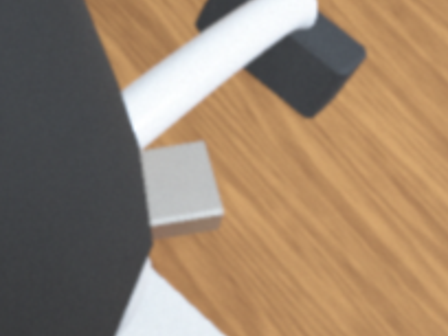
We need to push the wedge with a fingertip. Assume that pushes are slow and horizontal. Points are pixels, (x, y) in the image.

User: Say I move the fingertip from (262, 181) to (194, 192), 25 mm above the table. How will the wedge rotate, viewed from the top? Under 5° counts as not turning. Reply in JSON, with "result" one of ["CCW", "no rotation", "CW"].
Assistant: {"result": "no rotation"}
